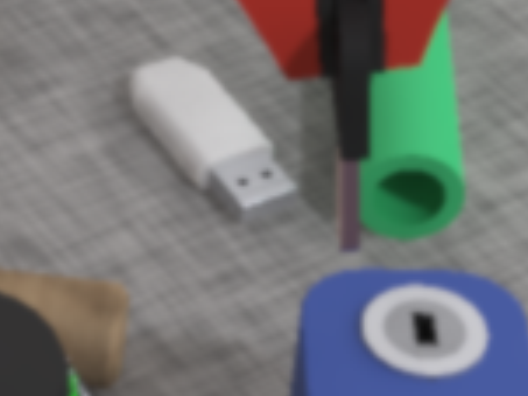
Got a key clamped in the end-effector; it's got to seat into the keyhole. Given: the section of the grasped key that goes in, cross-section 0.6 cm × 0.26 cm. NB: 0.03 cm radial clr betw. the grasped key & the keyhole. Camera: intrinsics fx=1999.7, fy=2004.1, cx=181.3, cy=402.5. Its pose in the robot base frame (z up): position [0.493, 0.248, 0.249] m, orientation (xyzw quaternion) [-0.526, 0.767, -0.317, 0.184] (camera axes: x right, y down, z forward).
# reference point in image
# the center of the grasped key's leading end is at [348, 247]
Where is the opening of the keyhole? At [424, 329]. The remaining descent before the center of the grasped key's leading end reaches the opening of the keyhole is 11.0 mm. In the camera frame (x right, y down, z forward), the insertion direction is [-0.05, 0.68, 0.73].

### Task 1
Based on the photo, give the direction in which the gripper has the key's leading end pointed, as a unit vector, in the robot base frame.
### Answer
[0.02, -0.13, -0.99]
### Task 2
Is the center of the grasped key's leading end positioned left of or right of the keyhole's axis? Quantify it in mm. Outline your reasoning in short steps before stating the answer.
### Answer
Leading end at [348, 247], keyhole at [424, 329]
Gap along the axis ≈ 11.0 mm
Pushed straight in, it lands at [339, 303]
Its miss has a component of 88.2 px left
Scale that way ≈ 7.0 px/mm
Offset = 88.2 / 7.0 = 12.6 mm
Answer: 12.6 mm left
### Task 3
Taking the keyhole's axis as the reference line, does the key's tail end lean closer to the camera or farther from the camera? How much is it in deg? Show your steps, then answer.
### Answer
Leading end at [348, 247]
30 mm back along its center line: [348, 85]
If it were straight, that would be at [374, 75]
The difference has a component of 12.3 px closer to the camera
At about 4.8 px/mm, that's 12.3 / 4.8 = 2.6 mm
Its tail end leans asin(2.6 / 30) = 5° that way, so its leading end points farther from the camera
Answer: 5° closer
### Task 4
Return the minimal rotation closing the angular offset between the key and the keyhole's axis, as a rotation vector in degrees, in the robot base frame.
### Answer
[7, 1, 0]
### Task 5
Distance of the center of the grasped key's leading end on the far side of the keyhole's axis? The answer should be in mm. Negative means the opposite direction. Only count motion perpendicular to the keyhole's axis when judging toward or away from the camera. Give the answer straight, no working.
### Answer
2.3
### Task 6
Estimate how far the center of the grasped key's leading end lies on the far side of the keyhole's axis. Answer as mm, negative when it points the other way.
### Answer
2.3
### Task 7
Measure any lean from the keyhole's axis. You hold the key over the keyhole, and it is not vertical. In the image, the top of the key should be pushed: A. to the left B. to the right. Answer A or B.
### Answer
B
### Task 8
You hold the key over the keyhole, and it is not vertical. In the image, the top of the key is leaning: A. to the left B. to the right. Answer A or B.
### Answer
A
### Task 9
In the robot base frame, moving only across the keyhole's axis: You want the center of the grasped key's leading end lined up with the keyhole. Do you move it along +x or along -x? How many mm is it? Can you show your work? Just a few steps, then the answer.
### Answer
Move right ≈ 12.6 mm, along [-0.55, -0.84, 0.00]
Move farther from the camera ≈ -2.3 mm, along [0.84, -0.55, 0.00]
x: 12.6 × -0.55 + -2.3 × 0.84 = -8.9 mm
Answer: 8.9 mm -x
